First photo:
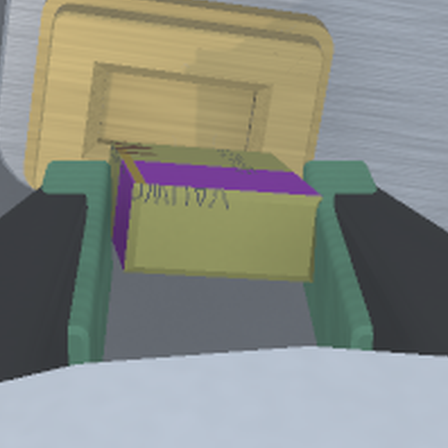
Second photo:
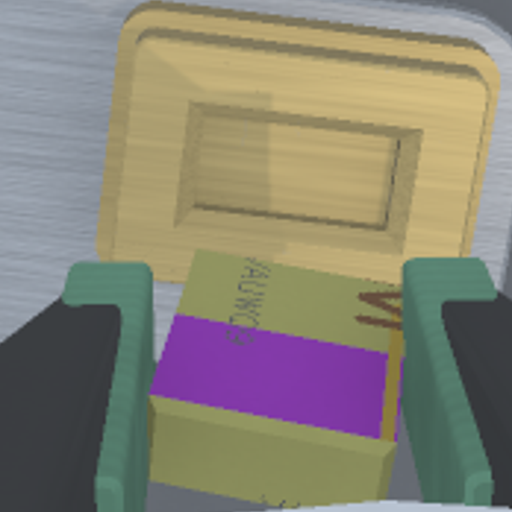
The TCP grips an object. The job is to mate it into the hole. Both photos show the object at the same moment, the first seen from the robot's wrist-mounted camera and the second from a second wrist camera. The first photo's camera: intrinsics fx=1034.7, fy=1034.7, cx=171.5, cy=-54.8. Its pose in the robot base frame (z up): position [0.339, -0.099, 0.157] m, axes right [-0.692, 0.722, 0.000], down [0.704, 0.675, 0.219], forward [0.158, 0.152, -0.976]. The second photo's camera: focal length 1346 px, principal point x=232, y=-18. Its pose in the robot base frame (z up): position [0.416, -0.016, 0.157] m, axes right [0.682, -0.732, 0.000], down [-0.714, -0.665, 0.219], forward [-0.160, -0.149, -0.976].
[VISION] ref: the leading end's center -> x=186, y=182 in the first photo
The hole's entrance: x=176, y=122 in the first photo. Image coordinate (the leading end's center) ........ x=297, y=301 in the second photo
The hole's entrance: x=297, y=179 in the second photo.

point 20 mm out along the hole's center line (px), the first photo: x=177, y=182
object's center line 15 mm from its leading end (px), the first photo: x=212, y=216
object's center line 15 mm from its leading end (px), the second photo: x=275, y=409
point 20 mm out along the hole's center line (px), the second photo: x=306, y=253
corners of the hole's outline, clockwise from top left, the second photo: x=204, y=120, x=403, y=144, x=387, y=238, x=192, y=215
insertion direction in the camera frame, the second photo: [0.00, -0.22, 0.98]
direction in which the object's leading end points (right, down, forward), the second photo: [0.17, -0.40, 0.90]
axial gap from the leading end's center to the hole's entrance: 25.1 mm
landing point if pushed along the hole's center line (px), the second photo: x=287, y=201
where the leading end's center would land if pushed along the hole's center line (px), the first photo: x=184, y=106
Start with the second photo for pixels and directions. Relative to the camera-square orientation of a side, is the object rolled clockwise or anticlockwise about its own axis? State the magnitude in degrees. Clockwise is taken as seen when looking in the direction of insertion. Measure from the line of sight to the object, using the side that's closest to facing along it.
anticlockwise, 2°
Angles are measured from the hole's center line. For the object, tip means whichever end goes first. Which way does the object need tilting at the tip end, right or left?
Left
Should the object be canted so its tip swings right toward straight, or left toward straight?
Left
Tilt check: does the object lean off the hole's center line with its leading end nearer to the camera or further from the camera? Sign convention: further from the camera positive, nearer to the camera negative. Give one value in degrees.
-10
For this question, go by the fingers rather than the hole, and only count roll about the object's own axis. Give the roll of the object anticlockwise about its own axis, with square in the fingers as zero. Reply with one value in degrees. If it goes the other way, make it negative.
-6
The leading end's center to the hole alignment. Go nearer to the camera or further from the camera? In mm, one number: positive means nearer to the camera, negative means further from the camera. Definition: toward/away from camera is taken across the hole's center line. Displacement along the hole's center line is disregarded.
2.4
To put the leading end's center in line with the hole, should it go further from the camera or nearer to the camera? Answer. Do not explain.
nearer
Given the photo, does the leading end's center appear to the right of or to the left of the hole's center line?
left
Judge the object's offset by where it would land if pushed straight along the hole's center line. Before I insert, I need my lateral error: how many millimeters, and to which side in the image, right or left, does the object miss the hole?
1.4 mm, left
